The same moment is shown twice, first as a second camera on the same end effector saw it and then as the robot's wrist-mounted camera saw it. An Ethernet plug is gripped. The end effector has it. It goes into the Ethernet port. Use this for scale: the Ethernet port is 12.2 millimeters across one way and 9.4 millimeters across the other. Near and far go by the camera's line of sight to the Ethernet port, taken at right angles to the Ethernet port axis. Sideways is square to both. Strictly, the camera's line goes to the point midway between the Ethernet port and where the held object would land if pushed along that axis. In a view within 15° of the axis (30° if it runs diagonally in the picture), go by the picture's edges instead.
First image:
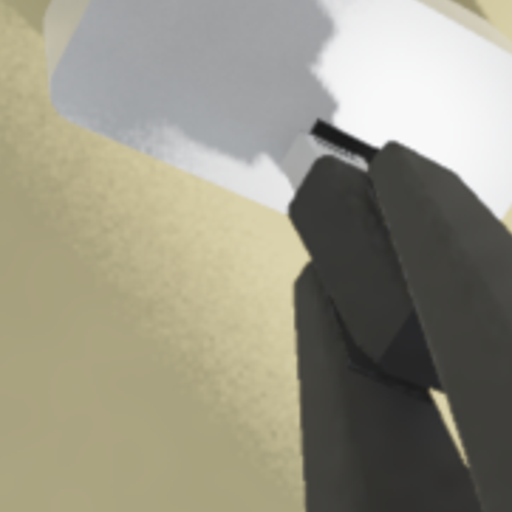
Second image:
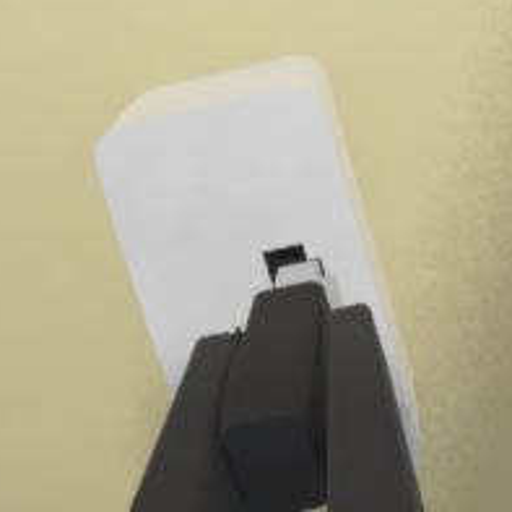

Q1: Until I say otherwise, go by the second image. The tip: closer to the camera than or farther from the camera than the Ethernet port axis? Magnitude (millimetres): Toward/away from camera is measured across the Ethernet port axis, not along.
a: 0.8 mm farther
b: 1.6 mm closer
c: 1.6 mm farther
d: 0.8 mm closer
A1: c

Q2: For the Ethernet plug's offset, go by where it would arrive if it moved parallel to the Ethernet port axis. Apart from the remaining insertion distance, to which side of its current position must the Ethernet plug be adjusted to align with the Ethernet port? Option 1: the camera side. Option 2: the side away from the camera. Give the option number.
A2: 1

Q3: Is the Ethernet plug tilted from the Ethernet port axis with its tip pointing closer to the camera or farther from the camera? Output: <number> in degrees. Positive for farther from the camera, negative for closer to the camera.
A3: -1

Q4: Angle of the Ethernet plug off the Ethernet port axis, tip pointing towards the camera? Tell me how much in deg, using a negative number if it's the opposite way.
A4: 1
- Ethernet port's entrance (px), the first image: [338, 152]
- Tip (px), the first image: [321, 161]
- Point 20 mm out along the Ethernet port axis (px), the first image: [375, 211]
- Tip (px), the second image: [307, 293]
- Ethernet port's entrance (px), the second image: [291, 278]
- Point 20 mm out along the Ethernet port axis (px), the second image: [285, 327]
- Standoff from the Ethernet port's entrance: 1.9 mm
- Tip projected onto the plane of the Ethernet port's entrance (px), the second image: [307, 289]
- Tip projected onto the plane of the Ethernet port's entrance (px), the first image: [318, 156]
